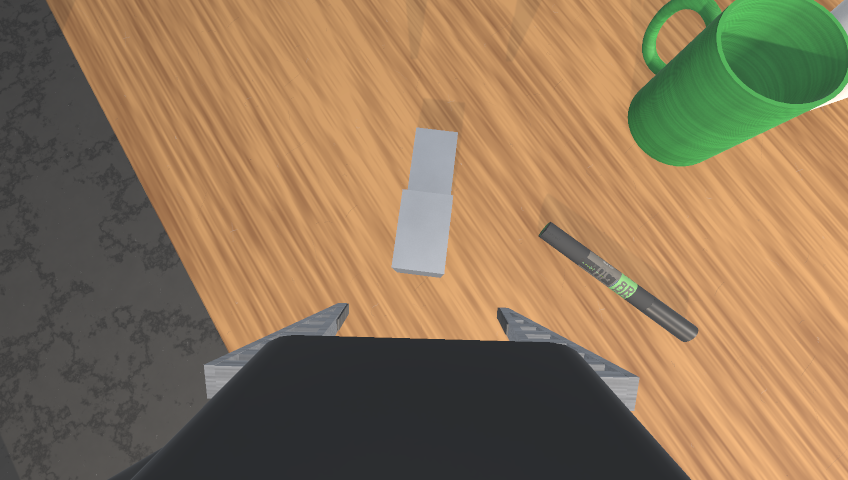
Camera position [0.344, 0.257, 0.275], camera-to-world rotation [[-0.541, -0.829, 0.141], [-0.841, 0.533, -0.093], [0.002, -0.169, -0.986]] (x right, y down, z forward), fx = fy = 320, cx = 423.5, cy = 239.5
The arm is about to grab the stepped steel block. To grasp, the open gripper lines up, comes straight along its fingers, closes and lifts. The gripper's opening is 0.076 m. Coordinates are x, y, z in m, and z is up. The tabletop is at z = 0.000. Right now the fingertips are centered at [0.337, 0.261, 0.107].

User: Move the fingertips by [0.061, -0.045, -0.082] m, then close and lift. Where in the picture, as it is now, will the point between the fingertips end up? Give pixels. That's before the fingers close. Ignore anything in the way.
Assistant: [428, 209]

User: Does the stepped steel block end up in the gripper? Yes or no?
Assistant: Yes

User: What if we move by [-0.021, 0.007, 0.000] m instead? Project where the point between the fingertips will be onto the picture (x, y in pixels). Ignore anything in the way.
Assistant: [432, 354]

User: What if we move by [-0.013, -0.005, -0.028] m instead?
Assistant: [440, 322]

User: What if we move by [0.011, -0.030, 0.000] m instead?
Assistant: [459, 260]

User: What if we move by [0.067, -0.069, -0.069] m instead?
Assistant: [451, 182]
